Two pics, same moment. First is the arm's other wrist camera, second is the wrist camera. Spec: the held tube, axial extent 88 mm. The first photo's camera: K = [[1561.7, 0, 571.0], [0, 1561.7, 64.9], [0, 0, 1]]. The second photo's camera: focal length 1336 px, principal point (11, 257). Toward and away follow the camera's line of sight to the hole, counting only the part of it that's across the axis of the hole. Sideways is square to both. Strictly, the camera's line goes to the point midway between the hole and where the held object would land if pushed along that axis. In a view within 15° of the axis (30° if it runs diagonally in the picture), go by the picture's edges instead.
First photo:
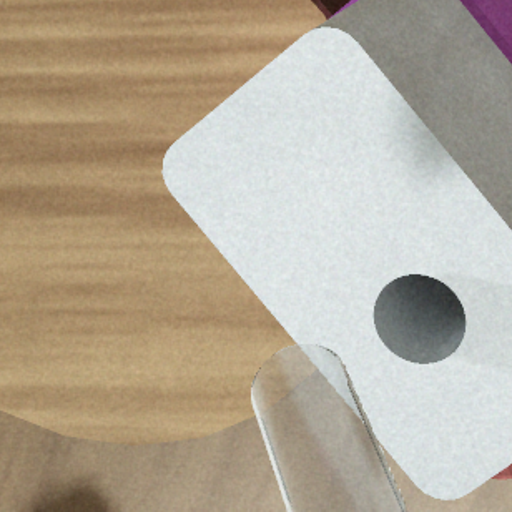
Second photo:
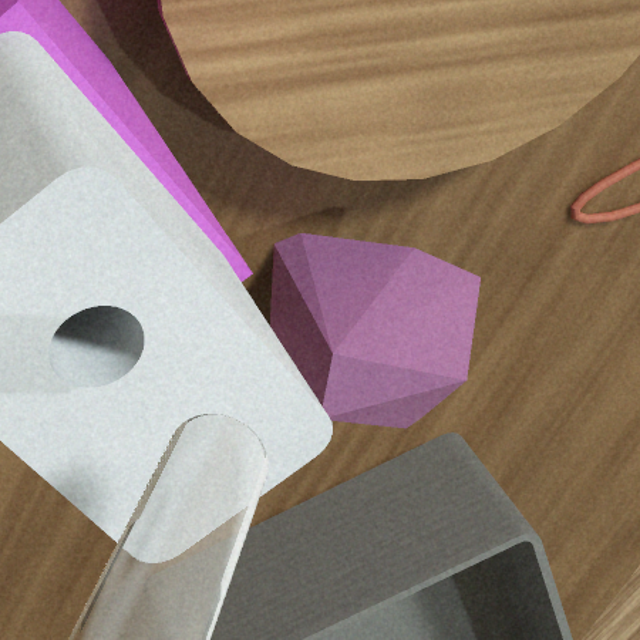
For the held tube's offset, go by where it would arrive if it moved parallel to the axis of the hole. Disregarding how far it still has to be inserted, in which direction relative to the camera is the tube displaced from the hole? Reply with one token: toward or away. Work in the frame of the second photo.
away

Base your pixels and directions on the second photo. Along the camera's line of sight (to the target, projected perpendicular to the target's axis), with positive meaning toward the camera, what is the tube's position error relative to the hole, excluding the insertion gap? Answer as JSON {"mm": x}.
{"mm": -4}

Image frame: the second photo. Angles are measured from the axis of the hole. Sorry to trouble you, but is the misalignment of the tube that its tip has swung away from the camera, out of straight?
Yes

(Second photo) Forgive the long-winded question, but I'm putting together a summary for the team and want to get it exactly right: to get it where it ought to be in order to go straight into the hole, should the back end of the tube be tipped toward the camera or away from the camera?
Away

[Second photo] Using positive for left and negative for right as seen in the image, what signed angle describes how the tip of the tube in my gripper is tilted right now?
-23.5°

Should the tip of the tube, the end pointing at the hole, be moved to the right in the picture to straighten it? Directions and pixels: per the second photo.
No
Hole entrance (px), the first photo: (419, 319)
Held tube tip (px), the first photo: (298, 382)
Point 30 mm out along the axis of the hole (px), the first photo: (347, 423)
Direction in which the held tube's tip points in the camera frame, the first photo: [-0.36, -0.38, 0.85]
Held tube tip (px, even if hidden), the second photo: (219, 455)
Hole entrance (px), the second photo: (96, 347)
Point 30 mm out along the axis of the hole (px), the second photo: (167, 506)
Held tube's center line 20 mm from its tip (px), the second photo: (179, 548)
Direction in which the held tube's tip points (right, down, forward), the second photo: [0.33, -0.33, 0.88]
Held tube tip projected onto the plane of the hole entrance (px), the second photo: (162, 345)
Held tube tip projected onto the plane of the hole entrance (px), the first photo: (355, 309)

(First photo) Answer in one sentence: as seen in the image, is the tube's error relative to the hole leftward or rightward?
Its error is leftward.

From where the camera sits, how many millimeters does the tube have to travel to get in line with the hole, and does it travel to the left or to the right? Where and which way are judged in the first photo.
9 mm, to the right

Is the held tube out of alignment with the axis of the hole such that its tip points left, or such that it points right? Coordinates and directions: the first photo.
Left

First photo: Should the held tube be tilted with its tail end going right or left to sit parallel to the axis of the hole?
Left
